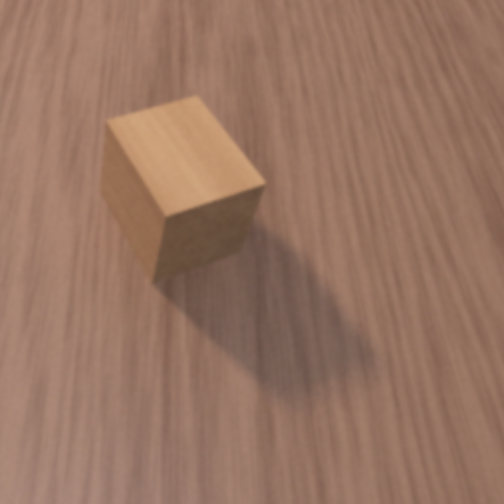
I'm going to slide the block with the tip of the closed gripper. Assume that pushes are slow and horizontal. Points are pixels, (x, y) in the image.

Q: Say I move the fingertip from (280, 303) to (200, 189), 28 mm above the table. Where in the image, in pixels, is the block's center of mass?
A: (175, 187)

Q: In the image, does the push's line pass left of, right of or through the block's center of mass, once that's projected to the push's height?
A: Through it

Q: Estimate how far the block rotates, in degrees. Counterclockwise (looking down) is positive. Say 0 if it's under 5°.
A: 0
